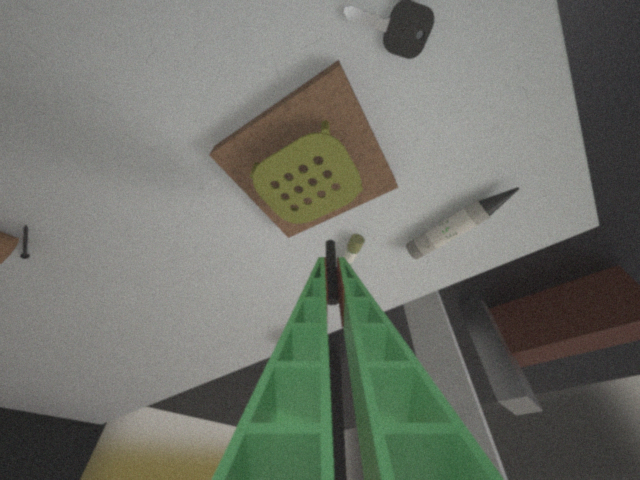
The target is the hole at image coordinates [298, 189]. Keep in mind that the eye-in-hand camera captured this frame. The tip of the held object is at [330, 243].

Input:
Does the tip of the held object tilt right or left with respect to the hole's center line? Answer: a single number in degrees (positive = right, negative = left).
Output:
0.0

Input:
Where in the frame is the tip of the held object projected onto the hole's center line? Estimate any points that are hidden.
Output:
[295, 223]

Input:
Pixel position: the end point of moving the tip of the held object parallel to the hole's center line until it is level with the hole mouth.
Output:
[329, 208]

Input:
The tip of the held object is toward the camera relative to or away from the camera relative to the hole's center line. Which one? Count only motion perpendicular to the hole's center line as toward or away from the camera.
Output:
Away

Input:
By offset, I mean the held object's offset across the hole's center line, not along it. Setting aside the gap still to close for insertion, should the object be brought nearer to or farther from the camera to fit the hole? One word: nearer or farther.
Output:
nearer

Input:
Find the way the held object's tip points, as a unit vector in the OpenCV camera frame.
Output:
[0.00, -0.70, 0.71]

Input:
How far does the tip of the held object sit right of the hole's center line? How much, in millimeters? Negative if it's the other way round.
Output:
21

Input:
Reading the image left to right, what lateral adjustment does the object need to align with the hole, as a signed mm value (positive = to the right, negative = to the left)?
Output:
-21 mm

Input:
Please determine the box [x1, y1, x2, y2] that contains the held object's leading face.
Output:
[325, 239, 335, 246]

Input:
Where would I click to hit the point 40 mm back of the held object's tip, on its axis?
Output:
[332, 300]

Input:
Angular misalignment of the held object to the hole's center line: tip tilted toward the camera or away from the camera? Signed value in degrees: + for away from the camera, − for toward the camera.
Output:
0.0
